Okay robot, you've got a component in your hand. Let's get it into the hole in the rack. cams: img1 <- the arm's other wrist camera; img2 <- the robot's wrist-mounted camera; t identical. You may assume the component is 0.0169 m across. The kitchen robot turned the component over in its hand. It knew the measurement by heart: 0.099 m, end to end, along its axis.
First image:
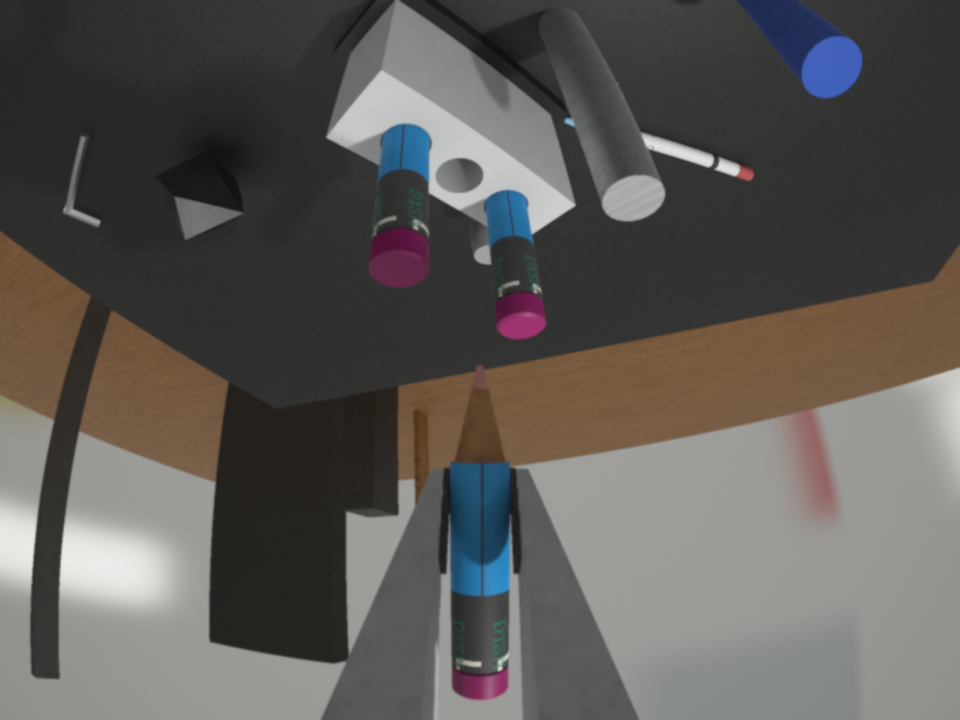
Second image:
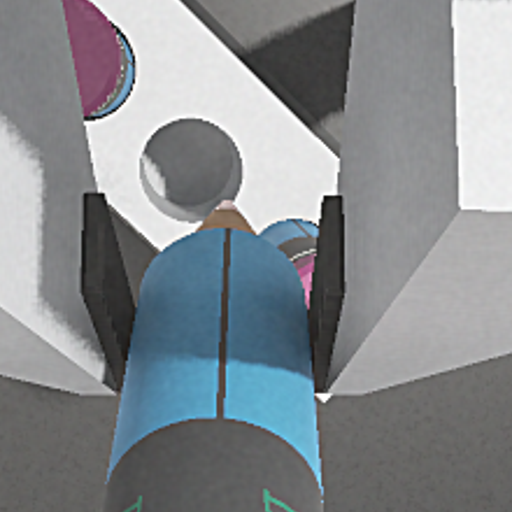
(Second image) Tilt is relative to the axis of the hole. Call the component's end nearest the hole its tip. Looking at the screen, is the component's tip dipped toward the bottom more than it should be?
No
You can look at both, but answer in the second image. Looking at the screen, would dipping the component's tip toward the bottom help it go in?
Yes
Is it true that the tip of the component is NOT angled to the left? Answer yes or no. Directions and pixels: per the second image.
yes
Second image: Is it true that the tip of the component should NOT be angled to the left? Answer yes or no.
no
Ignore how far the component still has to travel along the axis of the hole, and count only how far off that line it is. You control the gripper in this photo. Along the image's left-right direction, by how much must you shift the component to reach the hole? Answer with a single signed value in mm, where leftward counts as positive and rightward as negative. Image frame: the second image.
+2.9 mm
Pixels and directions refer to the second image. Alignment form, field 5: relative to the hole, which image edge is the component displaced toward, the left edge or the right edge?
Right edge
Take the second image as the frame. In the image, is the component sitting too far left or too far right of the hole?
Right
